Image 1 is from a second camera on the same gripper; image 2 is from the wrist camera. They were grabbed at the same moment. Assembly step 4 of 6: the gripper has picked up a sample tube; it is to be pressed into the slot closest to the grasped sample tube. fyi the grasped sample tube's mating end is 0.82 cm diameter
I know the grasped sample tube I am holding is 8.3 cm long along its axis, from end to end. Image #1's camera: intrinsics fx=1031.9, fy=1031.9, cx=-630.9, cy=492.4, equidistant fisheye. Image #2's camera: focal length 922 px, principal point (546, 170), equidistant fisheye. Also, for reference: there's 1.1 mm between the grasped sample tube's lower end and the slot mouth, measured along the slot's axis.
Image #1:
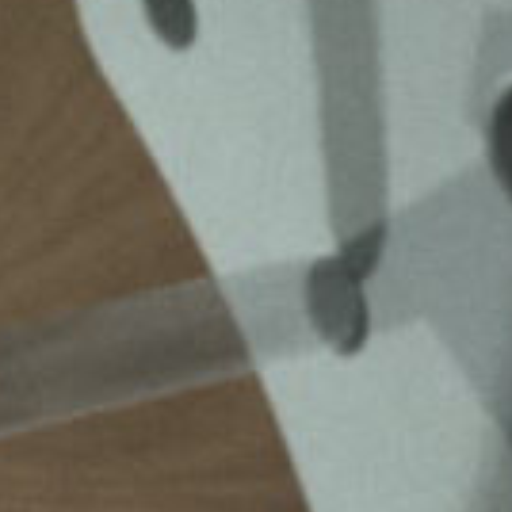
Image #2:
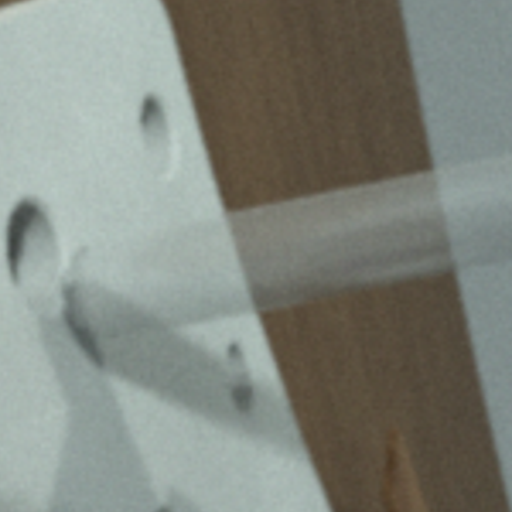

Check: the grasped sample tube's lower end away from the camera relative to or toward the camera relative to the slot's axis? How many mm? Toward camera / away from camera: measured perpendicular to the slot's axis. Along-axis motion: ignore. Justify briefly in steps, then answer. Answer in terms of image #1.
Image #1: tip at (346, 295), slot at (333, 304)
Image #2: tip at (67, 298), slot at (40, 256)
Let g be the gap along the axis, d the offset away from image #1's camera, and s the offset downward in image #1
s ≈ -0.3 mm
In image #1 it looks -1.5 mm out along the axis: 0.8 g + 0.59 d = -1.5
In image #2 it looks 3.8 mm across the axis (down is positive): -0.97 d + 0.24 s = 3.8
Solving: g = 1.1 mm, d = -4.0 mm
=> Toward, 4.0 mm
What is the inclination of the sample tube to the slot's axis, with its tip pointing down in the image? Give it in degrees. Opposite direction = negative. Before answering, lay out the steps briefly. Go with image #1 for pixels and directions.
Tip at (346, 295)
30 mm back along its center line: (71, 364)
If it were straight, that would be at (84, 411)
The difference has a component of 49.0 px up in the image
At about 12.72 px/mm, that's 49.0 / 12.72 = 3.9 mm
Its back end leans asin(3.9 / 30) = 7° that way, so its tip points down in the image
=> 7
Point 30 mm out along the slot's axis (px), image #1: (81, 416)
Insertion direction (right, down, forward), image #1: [0.89, -0.35, -0.30]
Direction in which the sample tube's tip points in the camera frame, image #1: [0.93, -0.22, -0.30]
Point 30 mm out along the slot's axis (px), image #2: (382, 190)
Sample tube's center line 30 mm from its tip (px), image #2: (411, 227)
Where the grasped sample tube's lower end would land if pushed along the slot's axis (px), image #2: (56, 300)
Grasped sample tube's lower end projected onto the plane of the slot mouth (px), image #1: (354, 291)
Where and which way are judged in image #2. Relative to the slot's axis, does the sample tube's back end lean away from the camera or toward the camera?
Away
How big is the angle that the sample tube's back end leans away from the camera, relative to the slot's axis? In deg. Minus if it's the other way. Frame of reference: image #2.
7
